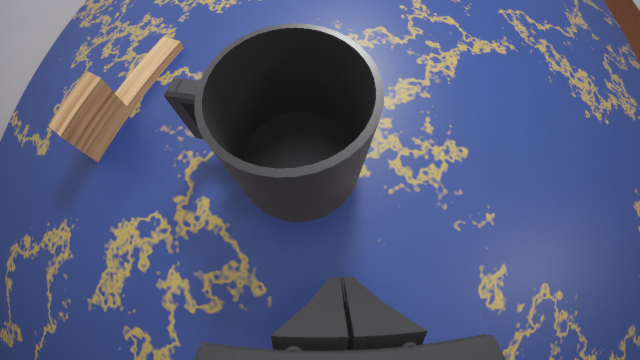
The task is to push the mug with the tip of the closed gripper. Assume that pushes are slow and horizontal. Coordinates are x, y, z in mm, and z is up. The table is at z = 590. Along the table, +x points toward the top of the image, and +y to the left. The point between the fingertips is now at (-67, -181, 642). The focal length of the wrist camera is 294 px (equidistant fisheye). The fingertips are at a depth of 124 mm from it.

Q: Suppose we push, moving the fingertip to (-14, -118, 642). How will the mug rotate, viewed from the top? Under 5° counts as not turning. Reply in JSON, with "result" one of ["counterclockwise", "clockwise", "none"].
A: {"result": "none"}
